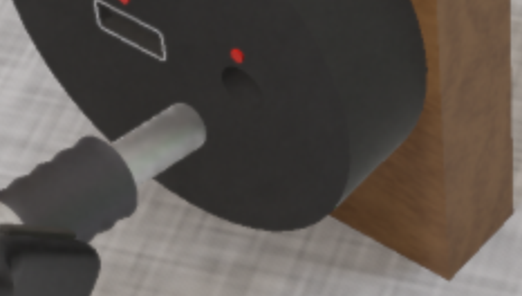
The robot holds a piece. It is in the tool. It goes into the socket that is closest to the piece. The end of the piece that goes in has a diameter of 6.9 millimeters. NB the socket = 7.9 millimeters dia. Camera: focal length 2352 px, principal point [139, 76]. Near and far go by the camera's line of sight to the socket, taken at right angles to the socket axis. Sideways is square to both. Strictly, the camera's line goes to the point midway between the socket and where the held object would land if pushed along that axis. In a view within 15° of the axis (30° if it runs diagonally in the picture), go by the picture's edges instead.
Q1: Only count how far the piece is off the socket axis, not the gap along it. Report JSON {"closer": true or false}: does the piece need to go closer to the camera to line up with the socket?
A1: {"closer": false}

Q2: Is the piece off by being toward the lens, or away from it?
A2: Toward the lens, 2.0 mm.

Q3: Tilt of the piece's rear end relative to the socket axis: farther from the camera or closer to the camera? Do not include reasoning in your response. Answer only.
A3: closer

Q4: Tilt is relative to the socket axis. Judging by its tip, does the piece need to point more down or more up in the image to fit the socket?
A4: up

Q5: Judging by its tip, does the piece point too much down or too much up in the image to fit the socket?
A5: down
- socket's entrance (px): [242, 88]
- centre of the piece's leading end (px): [189, 124]
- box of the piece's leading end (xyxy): [171, 102, 206, 146]
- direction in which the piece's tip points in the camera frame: [0.71, -0.43, 0.56]
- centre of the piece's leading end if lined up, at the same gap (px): [190, 136]
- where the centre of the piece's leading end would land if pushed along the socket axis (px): [241, 76]
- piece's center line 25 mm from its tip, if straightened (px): [68, 234]
